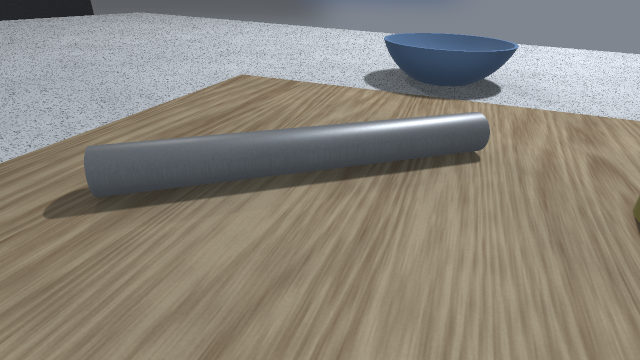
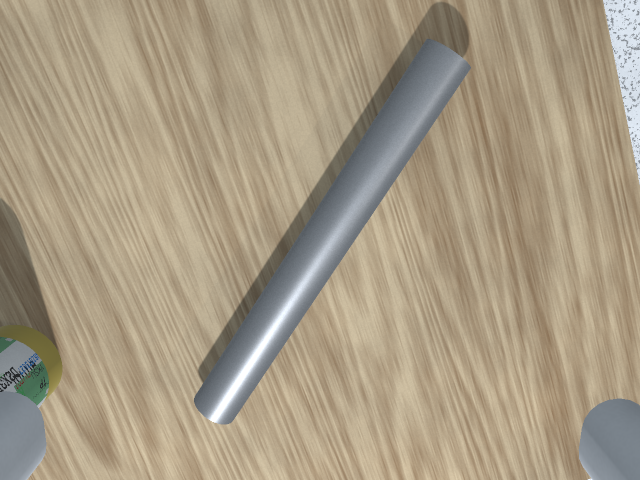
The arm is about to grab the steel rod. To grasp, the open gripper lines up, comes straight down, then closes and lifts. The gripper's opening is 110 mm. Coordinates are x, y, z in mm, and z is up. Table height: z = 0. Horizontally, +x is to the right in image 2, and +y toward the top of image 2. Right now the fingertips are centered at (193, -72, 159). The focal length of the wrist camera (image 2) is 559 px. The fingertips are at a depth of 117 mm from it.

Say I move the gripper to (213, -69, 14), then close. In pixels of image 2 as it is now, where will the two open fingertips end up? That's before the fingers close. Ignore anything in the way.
(239, 243) and (478, 246)

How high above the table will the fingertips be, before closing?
14 mm

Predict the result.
It slips out of the fingers as they lift.
